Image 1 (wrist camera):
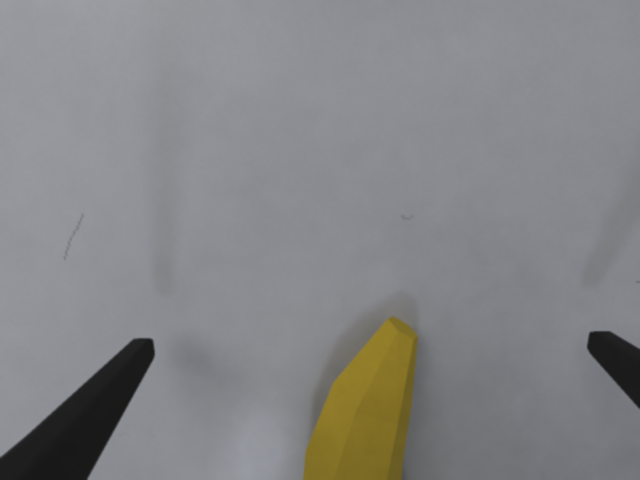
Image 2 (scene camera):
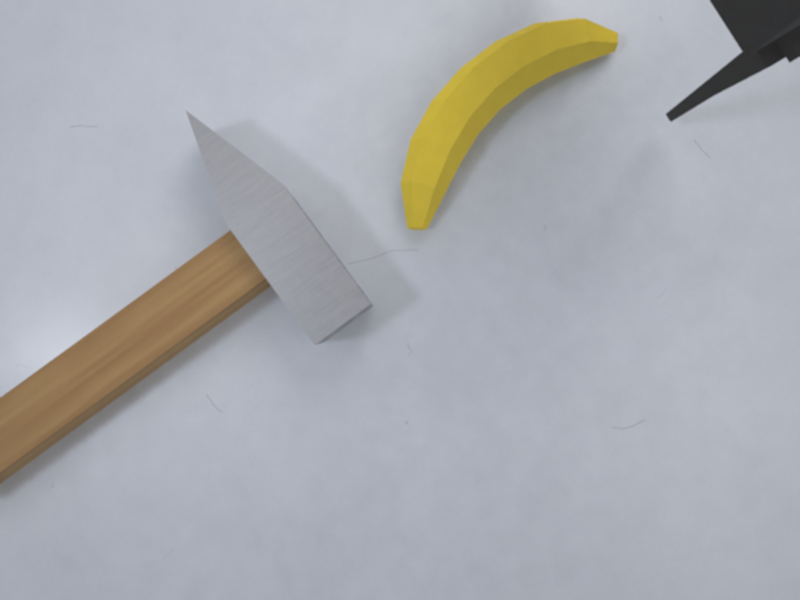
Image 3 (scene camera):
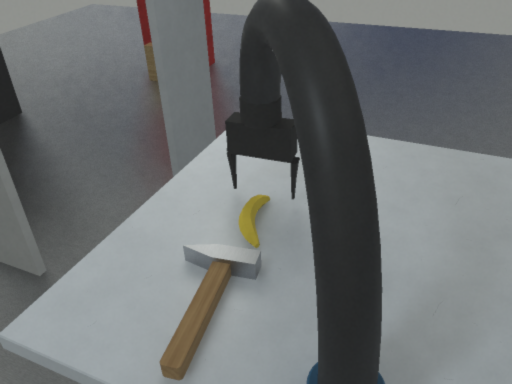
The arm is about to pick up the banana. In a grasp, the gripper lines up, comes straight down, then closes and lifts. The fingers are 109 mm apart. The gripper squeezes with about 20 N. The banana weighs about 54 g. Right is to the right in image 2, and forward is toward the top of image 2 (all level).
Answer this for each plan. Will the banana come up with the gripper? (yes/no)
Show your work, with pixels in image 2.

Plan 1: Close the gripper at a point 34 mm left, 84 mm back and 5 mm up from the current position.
Open fingertips: (484, 88) and (605, 282)
Their height above the table: 17 mm
Way in: a finger hits the banana at (487, 82).
Answer: no
